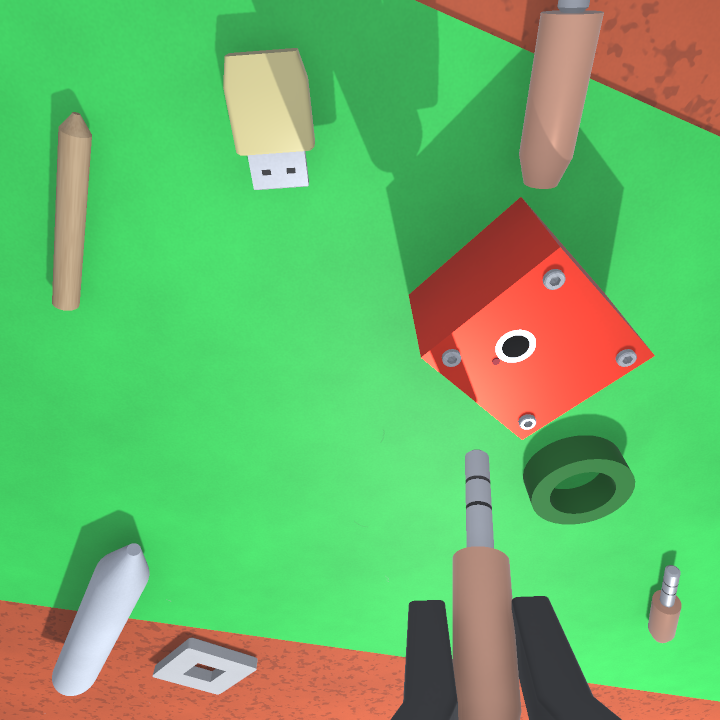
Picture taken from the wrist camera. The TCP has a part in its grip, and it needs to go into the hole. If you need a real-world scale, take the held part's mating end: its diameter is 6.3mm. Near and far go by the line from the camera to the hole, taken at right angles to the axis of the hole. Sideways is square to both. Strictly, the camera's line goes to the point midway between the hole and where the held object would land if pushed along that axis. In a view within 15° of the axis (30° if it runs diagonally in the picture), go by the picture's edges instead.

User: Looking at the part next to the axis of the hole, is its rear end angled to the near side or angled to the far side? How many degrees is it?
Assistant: Far side, 2°
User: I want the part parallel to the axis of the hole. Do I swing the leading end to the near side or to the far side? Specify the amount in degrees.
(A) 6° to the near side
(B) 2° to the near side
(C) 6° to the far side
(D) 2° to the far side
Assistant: D
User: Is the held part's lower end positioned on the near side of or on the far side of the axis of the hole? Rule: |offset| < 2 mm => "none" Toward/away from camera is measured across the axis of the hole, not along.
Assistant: Far side
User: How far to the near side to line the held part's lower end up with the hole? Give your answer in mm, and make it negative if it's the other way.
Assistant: 23.8
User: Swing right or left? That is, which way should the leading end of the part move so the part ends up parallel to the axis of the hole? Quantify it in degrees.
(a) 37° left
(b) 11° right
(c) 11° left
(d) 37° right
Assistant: c
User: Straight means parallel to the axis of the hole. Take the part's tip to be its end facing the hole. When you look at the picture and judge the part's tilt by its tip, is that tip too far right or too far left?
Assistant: The tip is too far right.
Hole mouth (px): (515, 346)
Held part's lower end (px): (476, 454)
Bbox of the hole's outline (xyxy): [501, 335, 529, 357]
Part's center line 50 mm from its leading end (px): (484, 654)
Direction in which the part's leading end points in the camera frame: [0.13, -0.68, 0.72]
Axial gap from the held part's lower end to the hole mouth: 9.5 mm
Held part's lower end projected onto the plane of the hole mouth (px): (469, 429)
